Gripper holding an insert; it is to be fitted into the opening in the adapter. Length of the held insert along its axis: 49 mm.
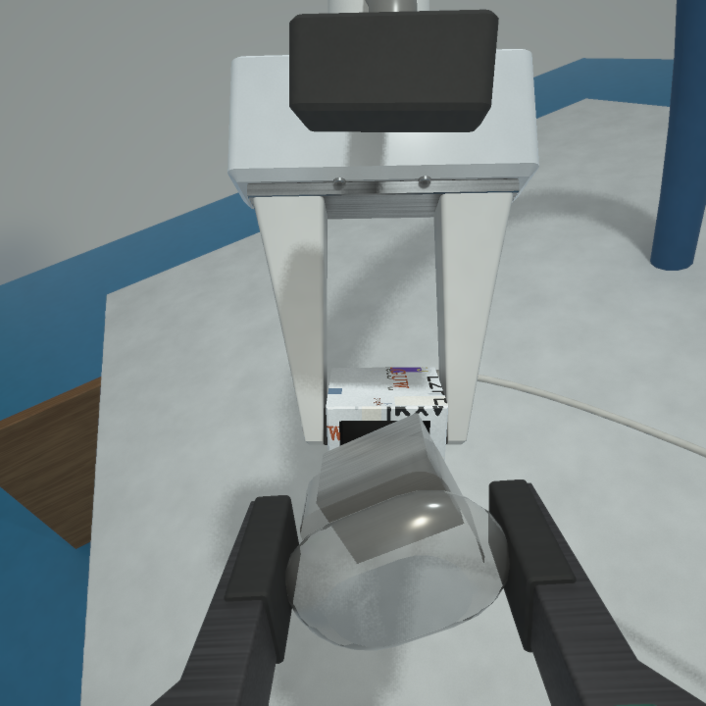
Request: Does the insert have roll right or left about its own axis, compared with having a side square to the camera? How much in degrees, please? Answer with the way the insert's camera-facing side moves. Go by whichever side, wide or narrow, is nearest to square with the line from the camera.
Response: 22.3° left
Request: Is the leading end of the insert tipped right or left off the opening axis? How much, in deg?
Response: 0.0°
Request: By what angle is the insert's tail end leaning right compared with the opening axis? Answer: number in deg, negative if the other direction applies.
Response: 0.0
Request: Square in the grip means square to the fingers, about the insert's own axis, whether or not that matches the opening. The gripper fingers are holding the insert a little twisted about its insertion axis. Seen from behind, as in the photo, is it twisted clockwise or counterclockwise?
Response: Counterclockwise
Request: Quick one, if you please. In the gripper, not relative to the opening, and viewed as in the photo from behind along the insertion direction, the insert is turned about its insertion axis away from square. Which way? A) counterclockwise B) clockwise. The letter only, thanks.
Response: A
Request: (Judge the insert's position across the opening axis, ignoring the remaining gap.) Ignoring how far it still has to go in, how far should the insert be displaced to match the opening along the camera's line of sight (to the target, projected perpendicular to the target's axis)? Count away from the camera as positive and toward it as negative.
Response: +12.6 mm
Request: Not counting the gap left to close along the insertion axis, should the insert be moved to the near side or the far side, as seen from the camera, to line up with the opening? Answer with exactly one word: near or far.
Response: far
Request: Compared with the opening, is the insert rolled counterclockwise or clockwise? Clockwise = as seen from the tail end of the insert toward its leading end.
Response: Counterclockwise
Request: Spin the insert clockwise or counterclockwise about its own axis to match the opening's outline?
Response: Clockwise
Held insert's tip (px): (386, 460)
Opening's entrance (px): (384, 449)
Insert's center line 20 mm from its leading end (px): (389, 506)
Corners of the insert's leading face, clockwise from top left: (326, 451), (415, 413), (445, 468), (359, 503)
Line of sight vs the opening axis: 34.1°
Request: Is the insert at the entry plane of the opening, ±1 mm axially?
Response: No
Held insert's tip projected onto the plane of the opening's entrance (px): (383, 418)
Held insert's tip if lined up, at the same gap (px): (387, 494)
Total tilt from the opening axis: 0.0°
